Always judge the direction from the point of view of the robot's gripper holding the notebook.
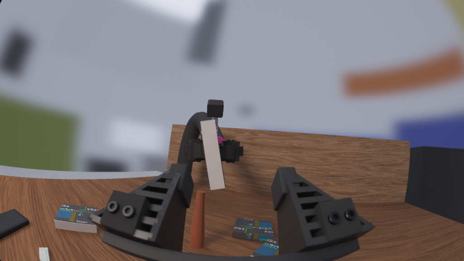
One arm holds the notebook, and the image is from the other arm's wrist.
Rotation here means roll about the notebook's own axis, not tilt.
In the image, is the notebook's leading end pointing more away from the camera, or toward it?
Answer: toward

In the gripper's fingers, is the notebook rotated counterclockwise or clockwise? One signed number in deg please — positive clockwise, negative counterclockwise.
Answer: 9.9
